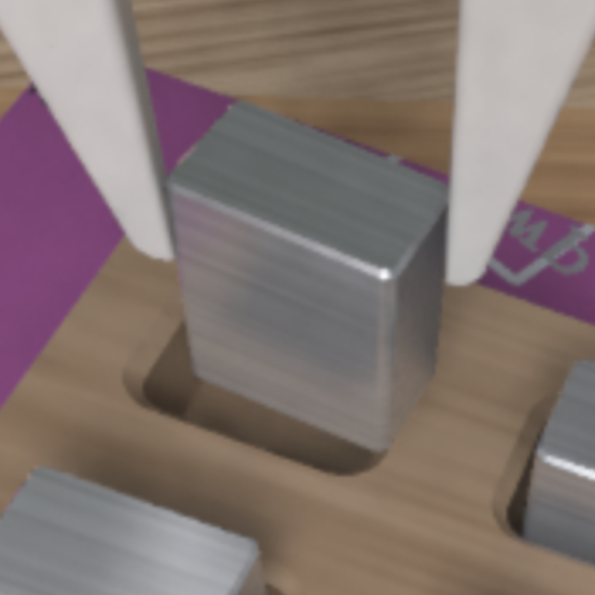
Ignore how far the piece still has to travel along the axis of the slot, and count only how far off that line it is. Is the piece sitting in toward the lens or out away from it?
in
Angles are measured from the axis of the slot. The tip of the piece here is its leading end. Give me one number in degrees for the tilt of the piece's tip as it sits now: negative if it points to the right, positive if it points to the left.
+3°
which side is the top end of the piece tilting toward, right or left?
right
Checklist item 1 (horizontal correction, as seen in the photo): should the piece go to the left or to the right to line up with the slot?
Left
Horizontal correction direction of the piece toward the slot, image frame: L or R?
L
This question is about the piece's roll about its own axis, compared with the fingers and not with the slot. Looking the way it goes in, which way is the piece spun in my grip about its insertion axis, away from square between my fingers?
Clockwise
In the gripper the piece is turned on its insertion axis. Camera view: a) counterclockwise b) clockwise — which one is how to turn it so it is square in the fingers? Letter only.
a
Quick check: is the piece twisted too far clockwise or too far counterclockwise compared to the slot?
clockwise
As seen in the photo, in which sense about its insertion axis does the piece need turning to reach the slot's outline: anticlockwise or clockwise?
anticlockwise
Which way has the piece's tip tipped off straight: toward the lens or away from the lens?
Toward the lens, by 3°.
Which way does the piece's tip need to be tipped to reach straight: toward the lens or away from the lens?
Away from the lens, by 3°.
